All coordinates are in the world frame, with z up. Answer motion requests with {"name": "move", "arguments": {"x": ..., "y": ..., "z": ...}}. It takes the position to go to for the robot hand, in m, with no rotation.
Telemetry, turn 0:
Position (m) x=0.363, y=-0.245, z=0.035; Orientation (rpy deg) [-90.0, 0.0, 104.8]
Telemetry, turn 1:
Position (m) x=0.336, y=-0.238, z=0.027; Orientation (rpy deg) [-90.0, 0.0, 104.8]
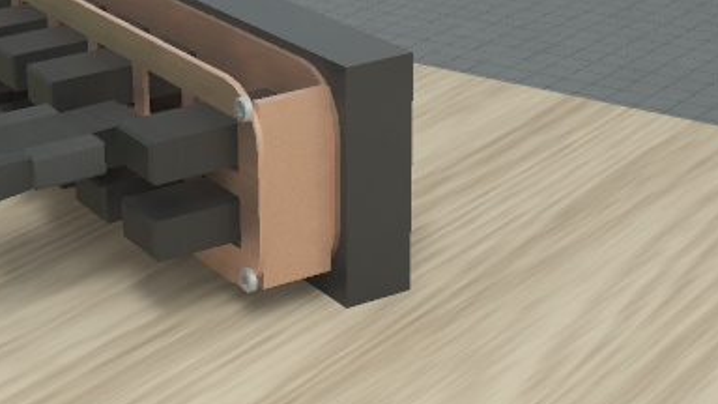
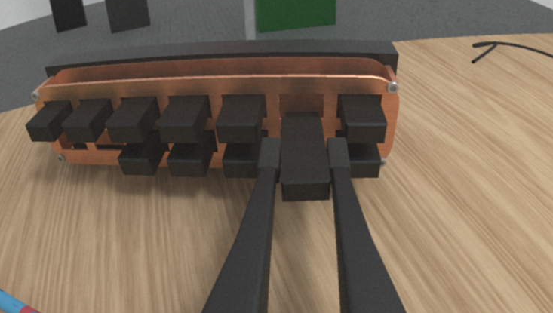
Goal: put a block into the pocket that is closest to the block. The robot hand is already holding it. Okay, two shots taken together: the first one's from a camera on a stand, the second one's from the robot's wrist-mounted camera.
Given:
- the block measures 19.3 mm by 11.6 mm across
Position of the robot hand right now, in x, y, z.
x=0.336, y=-0.238, z=0.027

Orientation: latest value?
[-90.0, 0.0, 104.8]
